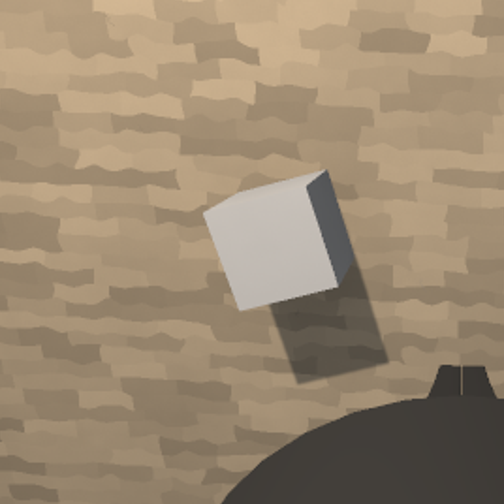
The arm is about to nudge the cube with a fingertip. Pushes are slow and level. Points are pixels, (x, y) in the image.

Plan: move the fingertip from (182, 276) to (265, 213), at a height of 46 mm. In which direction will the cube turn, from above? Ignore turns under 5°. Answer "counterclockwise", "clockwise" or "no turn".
clockwise
